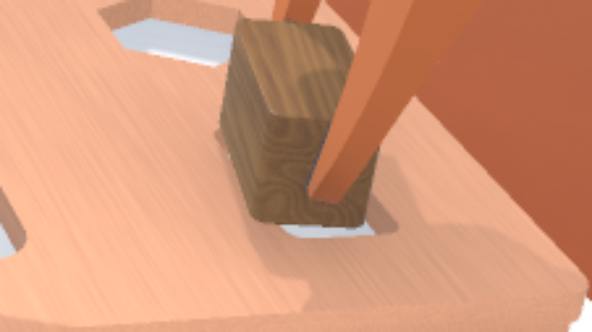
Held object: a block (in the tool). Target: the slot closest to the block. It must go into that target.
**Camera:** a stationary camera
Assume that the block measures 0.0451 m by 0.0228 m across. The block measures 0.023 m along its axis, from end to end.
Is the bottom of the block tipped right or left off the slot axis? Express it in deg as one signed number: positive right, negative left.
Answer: 0
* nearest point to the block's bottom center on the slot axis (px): (307, 160)
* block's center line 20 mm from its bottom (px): (305, 82)
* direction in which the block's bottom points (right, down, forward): [-0.15, 0.87, 0.47]
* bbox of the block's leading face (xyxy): [216, 117, 367, 229]
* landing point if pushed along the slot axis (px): (285, 190)
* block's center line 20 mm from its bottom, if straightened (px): (305, 82)
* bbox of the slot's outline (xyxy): [207, 124, 406, 239]
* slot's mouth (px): (303, 179)
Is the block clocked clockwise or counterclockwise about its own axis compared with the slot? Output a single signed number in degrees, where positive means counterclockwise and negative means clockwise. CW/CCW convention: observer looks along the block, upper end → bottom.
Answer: -12
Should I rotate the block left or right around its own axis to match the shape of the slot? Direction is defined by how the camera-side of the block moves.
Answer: right
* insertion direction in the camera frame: [-0.15, 0.87, 0.47]
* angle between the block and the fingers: 10°
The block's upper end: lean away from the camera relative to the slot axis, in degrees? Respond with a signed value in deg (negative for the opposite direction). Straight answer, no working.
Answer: 0
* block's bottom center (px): (288, 171)
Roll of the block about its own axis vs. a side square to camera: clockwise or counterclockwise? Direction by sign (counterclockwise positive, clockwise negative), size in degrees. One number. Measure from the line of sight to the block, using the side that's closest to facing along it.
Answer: 15
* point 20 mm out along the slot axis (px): (320, 91)
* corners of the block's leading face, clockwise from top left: (216, 117), (321, 124), (367, 229), (252, 223)
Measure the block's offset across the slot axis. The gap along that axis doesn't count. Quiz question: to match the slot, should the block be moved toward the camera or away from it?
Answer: Away from it
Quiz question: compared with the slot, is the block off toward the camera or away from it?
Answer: Toward it
